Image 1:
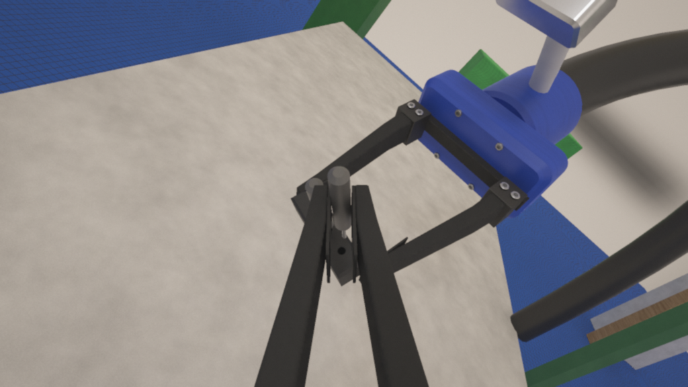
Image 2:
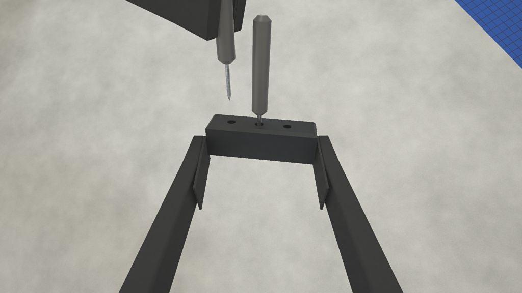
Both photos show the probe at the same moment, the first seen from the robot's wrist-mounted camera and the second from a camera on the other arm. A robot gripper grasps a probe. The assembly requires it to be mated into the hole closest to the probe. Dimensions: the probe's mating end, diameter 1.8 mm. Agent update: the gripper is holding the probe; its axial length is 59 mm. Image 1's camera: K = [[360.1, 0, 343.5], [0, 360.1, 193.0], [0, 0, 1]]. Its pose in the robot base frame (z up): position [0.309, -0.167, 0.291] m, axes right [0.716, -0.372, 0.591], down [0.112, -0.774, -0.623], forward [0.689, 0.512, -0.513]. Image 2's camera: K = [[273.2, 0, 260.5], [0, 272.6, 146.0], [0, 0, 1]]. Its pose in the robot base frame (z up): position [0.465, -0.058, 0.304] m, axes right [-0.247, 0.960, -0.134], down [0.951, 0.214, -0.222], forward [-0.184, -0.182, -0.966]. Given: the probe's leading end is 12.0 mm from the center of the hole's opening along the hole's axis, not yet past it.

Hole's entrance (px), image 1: [341, 250]
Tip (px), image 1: [344, 238]
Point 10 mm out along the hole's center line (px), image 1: [339, 243]
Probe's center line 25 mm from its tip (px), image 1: [342, 216]
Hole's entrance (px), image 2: [231, 121]
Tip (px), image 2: [229, 100]
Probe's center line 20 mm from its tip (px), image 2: [226, 55]
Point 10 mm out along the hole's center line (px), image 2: [230, 102]
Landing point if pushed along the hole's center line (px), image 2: [230, 124]
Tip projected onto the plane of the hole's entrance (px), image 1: [346, 247]
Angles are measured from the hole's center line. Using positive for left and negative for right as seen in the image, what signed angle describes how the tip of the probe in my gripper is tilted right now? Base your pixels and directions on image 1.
2.7°
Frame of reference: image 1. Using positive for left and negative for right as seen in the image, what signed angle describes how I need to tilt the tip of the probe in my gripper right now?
-2.7°
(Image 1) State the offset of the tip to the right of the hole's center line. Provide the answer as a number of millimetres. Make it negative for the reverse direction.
2.8
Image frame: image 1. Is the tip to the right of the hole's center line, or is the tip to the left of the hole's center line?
Right
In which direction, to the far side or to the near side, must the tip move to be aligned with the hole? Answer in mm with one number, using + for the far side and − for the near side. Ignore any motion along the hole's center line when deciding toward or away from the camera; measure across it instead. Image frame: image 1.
-0.9
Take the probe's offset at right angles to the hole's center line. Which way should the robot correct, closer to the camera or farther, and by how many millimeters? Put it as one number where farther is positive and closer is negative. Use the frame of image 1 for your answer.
-0.9 mm
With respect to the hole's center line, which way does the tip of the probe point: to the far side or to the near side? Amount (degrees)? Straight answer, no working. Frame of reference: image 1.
0.7° to the far side
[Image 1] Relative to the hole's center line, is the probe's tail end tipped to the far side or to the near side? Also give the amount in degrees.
0.7° to the near side
